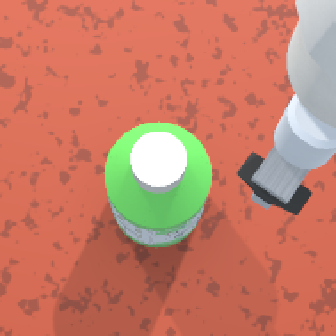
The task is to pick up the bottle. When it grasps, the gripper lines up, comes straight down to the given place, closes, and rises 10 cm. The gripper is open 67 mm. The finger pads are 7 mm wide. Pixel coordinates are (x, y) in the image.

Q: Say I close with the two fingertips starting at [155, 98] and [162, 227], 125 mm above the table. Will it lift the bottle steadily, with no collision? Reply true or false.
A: true
